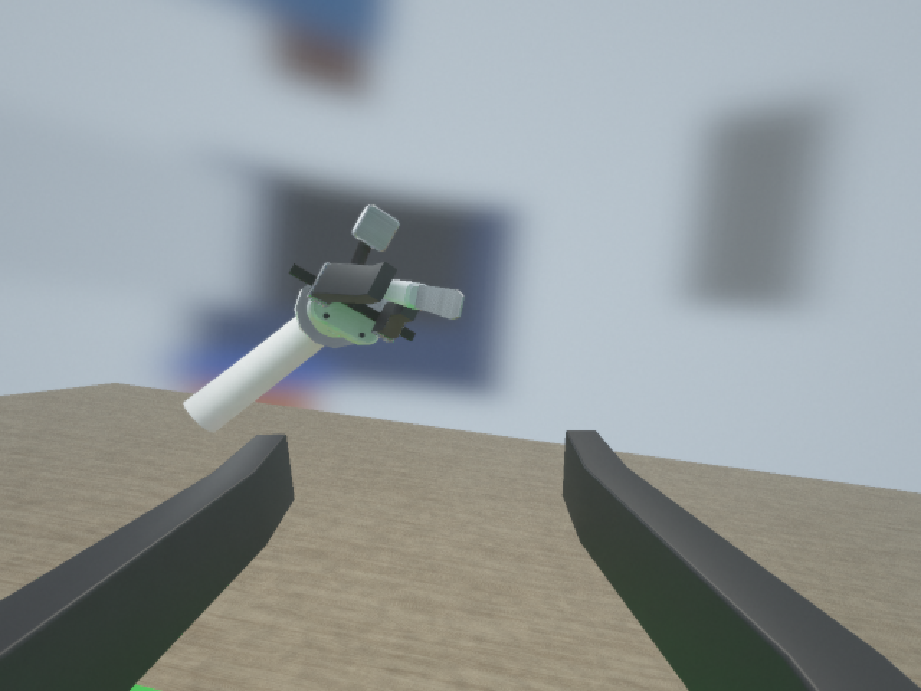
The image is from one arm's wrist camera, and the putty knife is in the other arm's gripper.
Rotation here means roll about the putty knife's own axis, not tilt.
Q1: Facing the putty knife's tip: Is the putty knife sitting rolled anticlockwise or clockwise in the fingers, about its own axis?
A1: Anticlockwise
